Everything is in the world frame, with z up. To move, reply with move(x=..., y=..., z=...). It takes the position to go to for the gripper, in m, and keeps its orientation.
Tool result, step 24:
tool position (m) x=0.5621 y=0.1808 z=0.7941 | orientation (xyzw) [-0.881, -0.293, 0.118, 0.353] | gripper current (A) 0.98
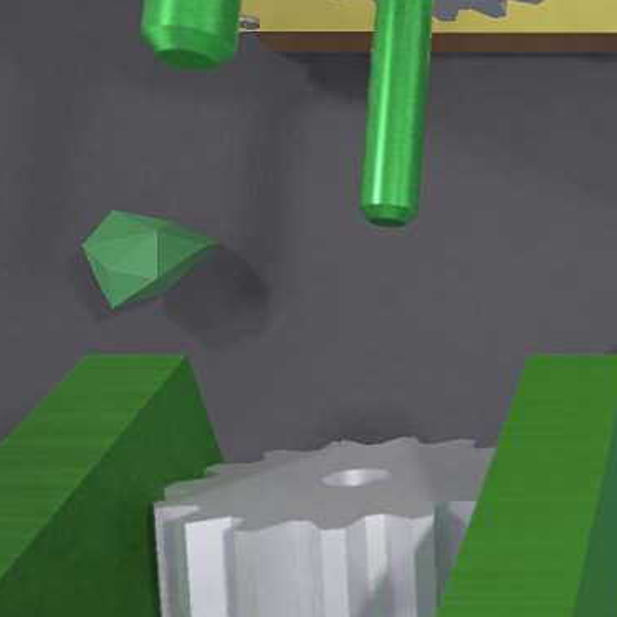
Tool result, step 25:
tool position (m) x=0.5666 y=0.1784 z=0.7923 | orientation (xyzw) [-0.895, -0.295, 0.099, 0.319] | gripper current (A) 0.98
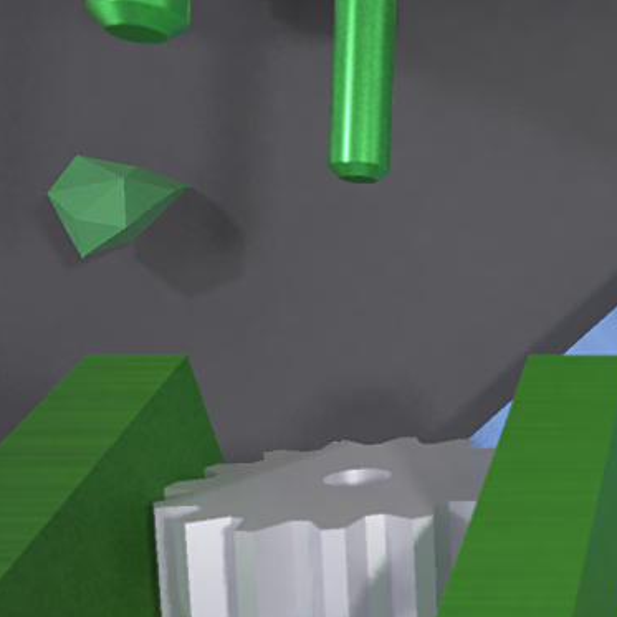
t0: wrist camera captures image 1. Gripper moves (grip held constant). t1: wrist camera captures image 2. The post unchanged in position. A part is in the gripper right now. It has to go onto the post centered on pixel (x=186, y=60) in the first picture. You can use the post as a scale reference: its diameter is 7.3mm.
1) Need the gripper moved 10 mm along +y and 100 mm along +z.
move(x=0.5666, y=0.1884, z=0.8923)

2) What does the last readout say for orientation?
[-0.895, -0.295, 0.099, 0.319]

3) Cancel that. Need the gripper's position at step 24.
x=0.5621 y=0.1808 z=0.7941

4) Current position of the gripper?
x=0.5666 y=0.1784 z=0.7923
